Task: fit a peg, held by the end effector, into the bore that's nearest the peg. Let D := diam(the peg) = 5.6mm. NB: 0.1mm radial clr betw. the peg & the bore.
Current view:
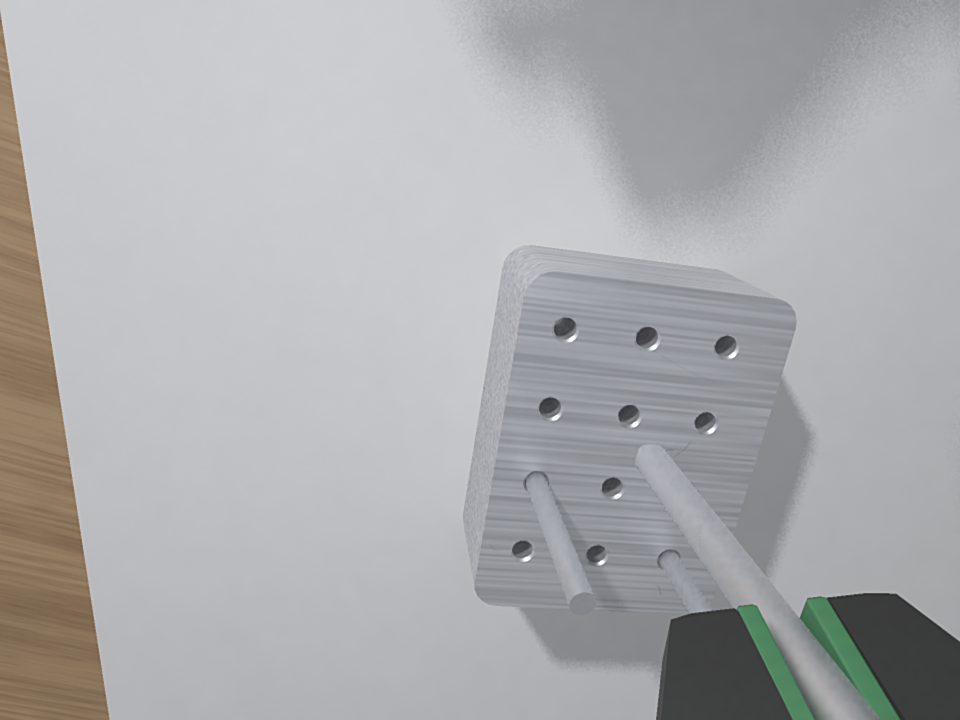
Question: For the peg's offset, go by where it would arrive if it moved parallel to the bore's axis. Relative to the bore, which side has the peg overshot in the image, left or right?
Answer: Right
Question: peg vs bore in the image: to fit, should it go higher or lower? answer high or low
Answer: high
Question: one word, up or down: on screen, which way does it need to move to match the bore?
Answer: up
